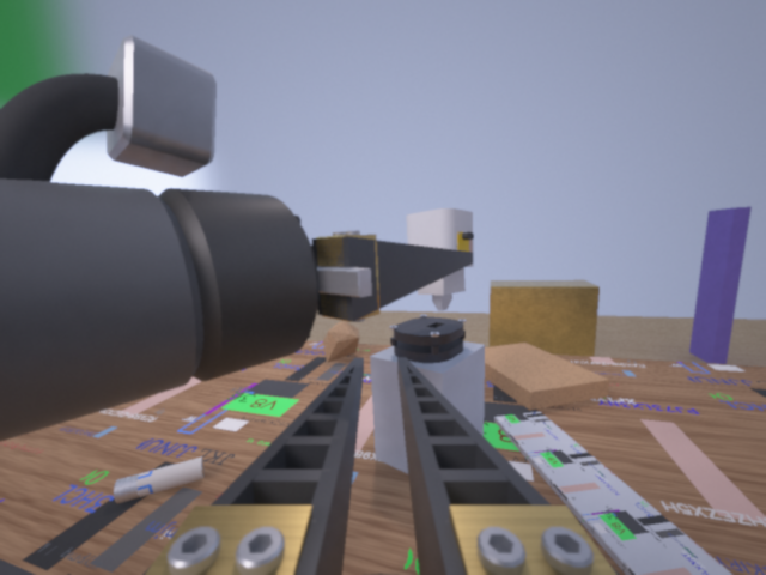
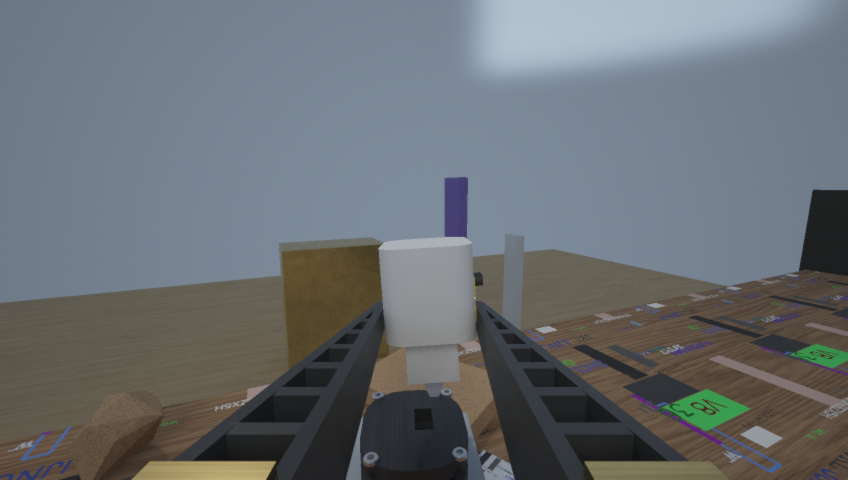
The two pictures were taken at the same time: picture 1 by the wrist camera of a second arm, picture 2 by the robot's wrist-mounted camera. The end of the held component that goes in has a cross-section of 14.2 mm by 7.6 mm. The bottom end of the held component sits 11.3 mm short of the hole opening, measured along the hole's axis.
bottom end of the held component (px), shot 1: [442, 310]
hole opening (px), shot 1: [435, 325]
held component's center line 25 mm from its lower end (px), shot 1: [441, 274]
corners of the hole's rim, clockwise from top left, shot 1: [425, 326], [436, 322], [445, 323], [435, 328]
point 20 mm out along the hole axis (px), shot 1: [435, 297]
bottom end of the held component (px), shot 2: [434, 392]
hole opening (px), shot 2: [423, 418]
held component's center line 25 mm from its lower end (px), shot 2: [430, 337]
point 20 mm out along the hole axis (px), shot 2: [423, 375]
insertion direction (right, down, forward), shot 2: [0.00, 0.99, 0.16]
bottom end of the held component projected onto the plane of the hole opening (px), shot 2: [434, 416]
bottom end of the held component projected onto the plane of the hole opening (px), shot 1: [442, 325]
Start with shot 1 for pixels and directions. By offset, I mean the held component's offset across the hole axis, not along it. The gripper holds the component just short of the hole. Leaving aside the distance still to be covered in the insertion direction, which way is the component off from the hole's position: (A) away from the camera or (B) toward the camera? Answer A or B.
B
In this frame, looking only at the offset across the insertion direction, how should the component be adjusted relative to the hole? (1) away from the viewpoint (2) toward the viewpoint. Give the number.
1
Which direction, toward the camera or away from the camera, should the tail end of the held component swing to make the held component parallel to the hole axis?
toward
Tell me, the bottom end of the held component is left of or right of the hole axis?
right
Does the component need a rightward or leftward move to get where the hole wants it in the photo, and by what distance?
Leftward, 4.8 mm
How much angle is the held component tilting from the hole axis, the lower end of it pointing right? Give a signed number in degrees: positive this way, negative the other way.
1
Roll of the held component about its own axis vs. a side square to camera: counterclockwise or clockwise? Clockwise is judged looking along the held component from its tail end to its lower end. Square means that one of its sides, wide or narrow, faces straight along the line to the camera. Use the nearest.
clockwise
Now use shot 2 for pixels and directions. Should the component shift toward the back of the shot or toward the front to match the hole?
Toward the front
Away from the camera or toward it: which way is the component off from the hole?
away
